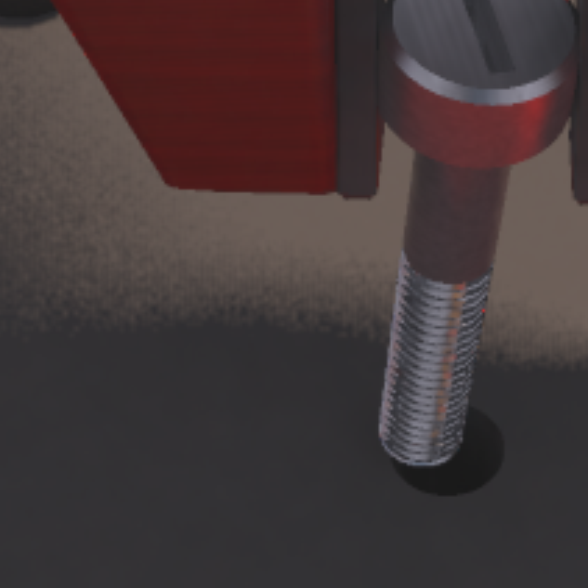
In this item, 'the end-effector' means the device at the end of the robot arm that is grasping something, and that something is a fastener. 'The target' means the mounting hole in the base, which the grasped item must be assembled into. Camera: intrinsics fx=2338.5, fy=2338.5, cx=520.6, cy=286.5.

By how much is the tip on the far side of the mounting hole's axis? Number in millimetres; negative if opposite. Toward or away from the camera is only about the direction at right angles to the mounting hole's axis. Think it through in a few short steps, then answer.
Tip at (420, 433), mounting hole at (447, 448)
Gap along the axis ≈ 0.3 mm
Pushed straight in, it lands at (420, 437)
Its miss has a component of 10.5 px away from the camera
Scale that way ≈ 17.53 px/mm
Offset = 10.5 / 17.53 = 0.6 mm
Final answer: 0.6

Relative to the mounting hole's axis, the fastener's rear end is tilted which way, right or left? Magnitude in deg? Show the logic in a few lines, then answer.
Tip at (420, 433)
20 mm back along its center line: (464, 150)
If it were straight, that would be at (419, 132)
The difference has a component of 44.4 px right
At about 25.36 px/mm, that's 44.4 / 25.36 = 1.8 mm
Its rear end leans asin(1.8 / 20) = 5° that way, so its tip points left
Final answer: Right, 5°

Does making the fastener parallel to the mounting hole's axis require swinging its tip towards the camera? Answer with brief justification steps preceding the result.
Tip at (420, 433)
20 mm back along its center line: (464, 150)
If it were straight, that would be at (419, 132)
The difference has a component of 15.8 px towards the camera
At about 18.38 px/mm, that's 15.8 / 18.38 = 0.9 mm
Its rear end leans asin(0.9 / 20) = 3° that way, so its tip points away from the camera
Final answer: Yes

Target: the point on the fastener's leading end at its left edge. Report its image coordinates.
(377, 431)

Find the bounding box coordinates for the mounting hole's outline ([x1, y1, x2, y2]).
[389, 402, 504, 495]

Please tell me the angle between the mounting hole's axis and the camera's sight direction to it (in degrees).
36°

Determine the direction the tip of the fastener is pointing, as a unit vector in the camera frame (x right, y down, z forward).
[-0.12, 0.61, 0.79]

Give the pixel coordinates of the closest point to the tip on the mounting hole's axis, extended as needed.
(447, 444)

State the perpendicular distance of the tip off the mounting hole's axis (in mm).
1.4 mm
